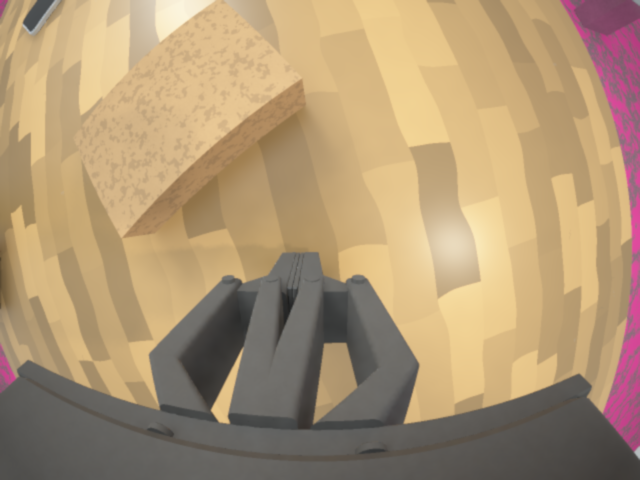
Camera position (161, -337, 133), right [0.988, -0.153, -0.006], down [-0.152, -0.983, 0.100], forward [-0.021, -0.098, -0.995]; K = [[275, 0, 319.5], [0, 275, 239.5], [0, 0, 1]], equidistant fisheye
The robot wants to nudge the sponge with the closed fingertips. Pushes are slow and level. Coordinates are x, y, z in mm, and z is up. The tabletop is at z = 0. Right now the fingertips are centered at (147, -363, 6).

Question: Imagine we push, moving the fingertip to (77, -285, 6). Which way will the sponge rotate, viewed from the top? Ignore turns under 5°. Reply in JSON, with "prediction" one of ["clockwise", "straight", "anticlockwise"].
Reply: {"prediction": "clockwise"}

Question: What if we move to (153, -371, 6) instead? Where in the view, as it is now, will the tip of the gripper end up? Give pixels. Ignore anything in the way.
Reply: (316, 287)

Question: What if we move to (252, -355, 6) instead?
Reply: (496, 224)

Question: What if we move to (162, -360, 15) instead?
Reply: (332, 264)

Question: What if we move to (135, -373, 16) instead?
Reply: (276, 302)
